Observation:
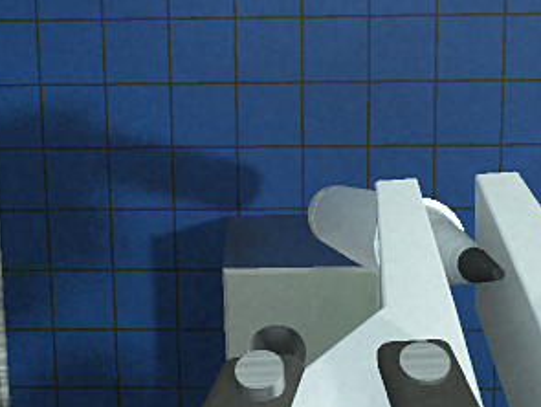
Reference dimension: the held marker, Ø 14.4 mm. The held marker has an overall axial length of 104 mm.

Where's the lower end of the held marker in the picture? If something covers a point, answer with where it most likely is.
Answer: [336, 215]
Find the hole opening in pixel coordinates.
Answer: [277, 352]
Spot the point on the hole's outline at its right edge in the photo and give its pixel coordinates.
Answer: [306, 349]
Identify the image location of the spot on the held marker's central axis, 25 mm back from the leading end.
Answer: [357, 222]
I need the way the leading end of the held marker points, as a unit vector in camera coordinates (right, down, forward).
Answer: [-0.05, 0.19, 0.98]
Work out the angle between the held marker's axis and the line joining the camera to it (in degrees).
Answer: 11
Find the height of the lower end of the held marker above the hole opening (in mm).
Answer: 2
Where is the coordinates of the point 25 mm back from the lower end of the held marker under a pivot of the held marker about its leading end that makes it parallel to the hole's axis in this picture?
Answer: [347, 261]
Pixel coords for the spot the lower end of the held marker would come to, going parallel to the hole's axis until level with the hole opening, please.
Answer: [335, 211]
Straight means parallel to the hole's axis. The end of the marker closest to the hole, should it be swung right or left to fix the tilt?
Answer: It should be swung right.
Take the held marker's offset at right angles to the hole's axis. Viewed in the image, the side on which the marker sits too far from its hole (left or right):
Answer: Right
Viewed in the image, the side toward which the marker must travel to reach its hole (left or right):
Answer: Left
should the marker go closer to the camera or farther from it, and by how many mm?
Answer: farther from the camera, 36 mm
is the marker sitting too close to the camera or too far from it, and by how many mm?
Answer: too close to the camera, 36 mm
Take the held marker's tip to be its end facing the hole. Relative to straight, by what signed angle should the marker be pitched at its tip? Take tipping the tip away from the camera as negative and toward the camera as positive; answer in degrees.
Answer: +18°
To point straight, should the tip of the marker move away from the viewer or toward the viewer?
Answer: toward
